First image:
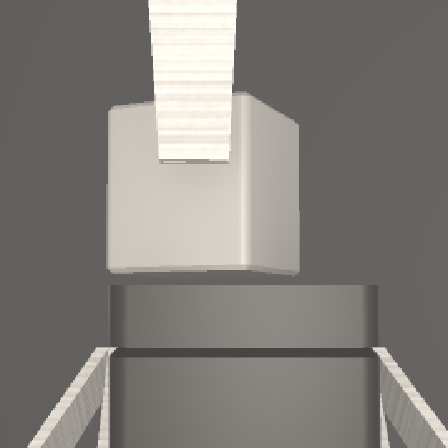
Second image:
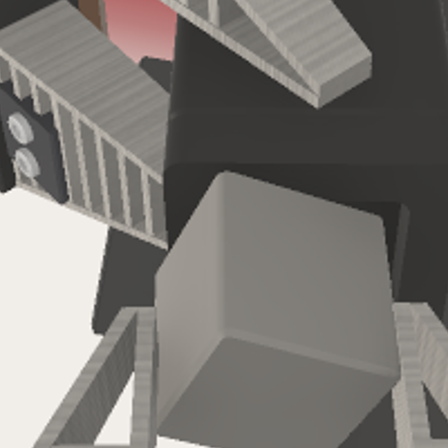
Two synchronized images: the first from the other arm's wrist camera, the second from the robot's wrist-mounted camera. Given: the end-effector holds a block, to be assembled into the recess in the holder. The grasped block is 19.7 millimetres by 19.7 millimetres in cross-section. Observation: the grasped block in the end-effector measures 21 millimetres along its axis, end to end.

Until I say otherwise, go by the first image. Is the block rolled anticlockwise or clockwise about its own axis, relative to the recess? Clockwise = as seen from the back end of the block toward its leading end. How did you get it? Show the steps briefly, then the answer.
Across its leading end, its midline runs from (144, 276) to (272, 273)
Matched to the recess, that would run from (136, 274) to (277, 274)
So it's rolled about 24° clockwise
Final answer: Clockwise
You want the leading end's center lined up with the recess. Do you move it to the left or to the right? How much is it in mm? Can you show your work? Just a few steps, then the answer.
Leading end at (206, 274), recess at (240, 285)
Gap along the axis ≈ 1.3 mm
Pushed straight in, it lands at (206, 285)
Its miss has a component of 34.0 px to the left
Scale that way ≈ 7.47 px/mm
Offset = 34.0 / 7.47 = 4.6 mm
Final answer: 4.6 mm right
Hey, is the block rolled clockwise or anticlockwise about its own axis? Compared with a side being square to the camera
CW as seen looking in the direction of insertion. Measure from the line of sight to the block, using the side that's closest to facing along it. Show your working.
Across its leading end, its midline runs from (144, 276) to (272, 273)
Square to the camera, that would run from (136, 274) to (276, 274)
So it's rolled about 25° clockwise
Final answer: Clockwise
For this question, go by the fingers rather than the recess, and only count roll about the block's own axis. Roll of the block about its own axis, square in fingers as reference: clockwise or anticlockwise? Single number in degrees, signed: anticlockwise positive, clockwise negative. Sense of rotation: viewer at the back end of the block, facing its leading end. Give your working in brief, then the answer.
Across its leading end, its midline runs from (144, 276) to (272, 273)
Square in the fingers, that would run from (136, 274) to (277, 274)
So it's rolled about 24° clockwise
Final answer: -24
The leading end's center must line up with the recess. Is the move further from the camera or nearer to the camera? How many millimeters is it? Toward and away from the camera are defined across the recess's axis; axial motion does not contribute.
5.1 mm further
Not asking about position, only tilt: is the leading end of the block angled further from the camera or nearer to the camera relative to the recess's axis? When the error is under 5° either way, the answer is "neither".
neither
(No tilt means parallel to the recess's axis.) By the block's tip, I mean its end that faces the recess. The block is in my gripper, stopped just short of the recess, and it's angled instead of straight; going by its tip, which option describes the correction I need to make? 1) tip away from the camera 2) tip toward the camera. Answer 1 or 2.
1
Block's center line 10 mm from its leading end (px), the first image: (206, 199)
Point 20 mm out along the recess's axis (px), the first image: (240, 139)
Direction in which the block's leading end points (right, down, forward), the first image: [0.00, 1.00, -0.07]
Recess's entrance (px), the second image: (310, 263)
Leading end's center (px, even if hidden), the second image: (266, 245)
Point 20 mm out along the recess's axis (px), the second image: (314, 411)
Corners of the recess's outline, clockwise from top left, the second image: (216, 199), (411, 201), (394, 320), (220, 318)
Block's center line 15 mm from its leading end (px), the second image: (270, 355)
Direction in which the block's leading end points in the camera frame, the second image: [-0.01, -0.73, 0.69]
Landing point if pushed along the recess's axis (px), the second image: (266, 236)
